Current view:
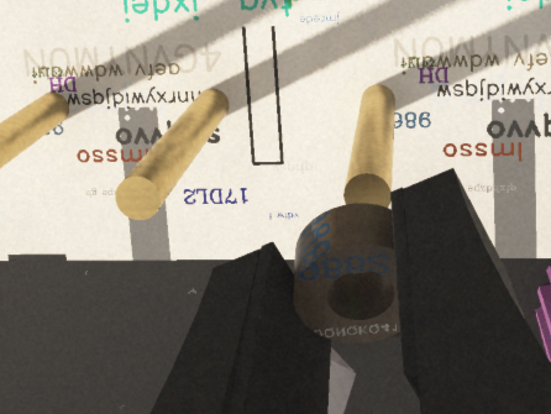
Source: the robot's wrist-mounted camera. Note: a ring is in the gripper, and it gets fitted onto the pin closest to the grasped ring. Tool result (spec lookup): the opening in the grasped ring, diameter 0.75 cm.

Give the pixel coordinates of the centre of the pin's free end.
(367, 195)
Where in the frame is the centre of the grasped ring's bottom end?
(357, 250)
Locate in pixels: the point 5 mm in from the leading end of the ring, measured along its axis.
(360, 285)
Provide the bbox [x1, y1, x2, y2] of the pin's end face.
[343, 173, 391, 218]
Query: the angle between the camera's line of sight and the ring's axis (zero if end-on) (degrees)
47°
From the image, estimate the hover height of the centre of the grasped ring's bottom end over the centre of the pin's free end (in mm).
15 mm
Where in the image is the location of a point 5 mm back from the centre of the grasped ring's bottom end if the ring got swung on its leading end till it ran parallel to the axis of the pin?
(354, 276)
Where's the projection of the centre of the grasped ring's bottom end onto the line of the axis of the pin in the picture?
(360, 256)
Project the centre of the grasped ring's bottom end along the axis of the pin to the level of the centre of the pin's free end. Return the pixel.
(365, 190)
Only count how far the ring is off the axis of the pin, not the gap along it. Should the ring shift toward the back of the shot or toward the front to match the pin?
Toward the back
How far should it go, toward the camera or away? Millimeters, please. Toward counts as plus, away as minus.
-1 mm
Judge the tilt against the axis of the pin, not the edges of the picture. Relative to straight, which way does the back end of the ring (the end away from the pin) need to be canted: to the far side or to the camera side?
Camera side
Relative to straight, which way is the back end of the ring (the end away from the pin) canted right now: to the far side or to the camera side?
Far side
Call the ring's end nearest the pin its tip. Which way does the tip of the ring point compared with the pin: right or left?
Left
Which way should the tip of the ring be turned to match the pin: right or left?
Right
